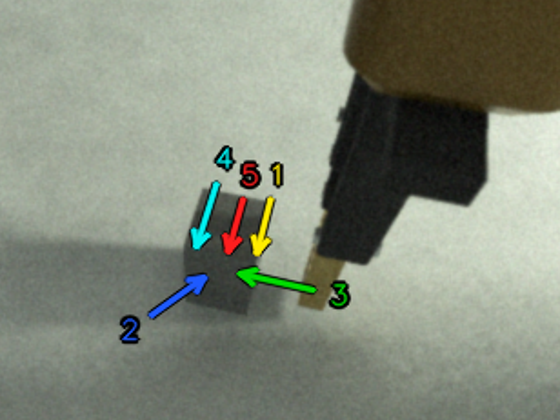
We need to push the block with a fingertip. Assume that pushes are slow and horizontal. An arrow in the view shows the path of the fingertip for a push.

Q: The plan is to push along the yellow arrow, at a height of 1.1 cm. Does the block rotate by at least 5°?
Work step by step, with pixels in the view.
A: The push goes from [270, 199] to [257, 252].
In the view, it goes mostly down.
The center of mass is at [225, 255]. Projected to the push's height, it's at [224, 267].
The push's line passes right of the center of mass.
Pushing down, right of the center of mass, turns it clockwise.
Answer: Yes.
